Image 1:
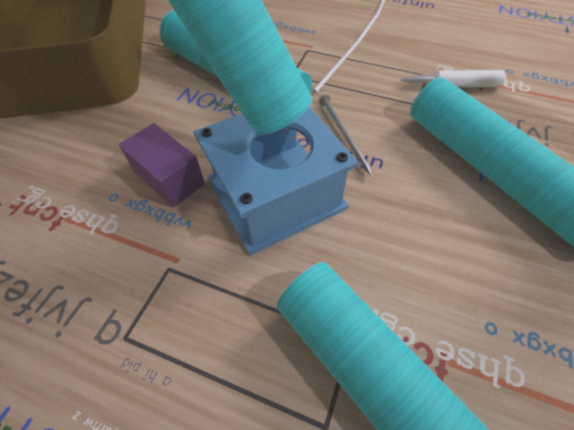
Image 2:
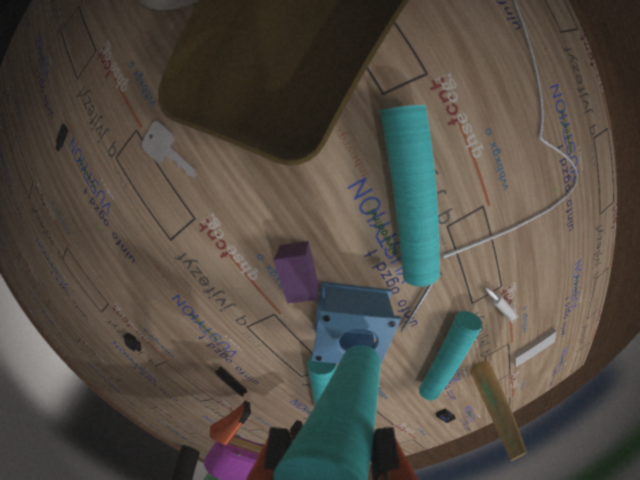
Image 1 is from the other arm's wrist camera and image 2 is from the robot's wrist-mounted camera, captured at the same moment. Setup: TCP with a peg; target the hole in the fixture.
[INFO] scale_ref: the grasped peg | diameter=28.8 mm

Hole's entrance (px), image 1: x=279, y=143
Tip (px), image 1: x=282, y=114
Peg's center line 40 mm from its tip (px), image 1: x=229, y=24
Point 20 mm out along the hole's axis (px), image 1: x=278, y=110
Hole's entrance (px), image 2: x=357, y=343
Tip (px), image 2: x=360, y=363
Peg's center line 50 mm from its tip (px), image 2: x=351, y=393
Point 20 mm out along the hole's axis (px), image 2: x=360, y=363
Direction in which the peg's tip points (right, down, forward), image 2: [0.21, 0.09, 0.97]
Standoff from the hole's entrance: 1.84 cm
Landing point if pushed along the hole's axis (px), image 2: x=358, y=345
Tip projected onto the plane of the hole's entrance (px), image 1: x=283, y=145

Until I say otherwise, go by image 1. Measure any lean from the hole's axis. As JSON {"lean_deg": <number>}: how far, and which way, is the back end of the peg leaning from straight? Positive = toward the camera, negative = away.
{"lean_deg": -20}

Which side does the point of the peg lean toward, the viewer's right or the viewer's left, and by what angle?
The viewer's right, 28°

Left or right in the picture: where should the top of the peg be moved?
Right

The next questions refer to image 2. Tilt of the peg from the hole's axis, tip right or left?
Right
